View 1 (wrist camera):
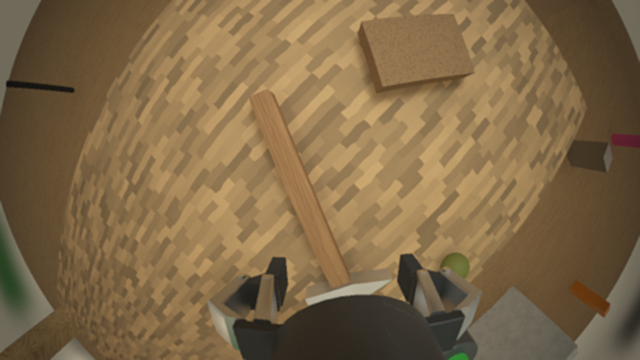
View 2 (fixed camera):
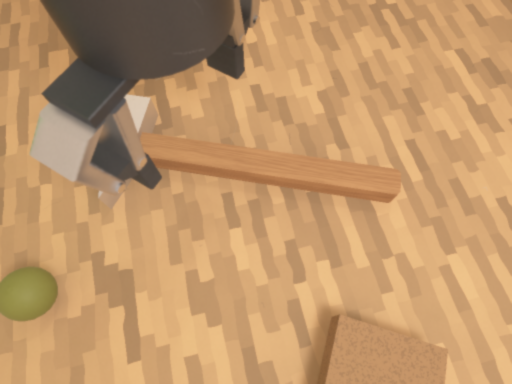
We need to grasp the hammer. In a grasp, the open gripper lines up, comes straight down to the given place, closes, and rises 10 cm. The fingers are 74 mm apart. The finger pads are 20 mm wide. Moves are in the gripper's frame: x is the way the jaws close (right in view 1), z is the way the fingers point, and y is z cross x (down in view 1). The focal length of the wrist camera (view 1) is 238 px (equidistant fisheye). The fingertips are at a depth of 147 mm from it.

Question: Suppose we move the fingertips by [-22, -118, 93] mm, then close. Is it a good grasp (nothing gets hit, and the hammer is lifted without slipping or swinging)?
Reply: No.
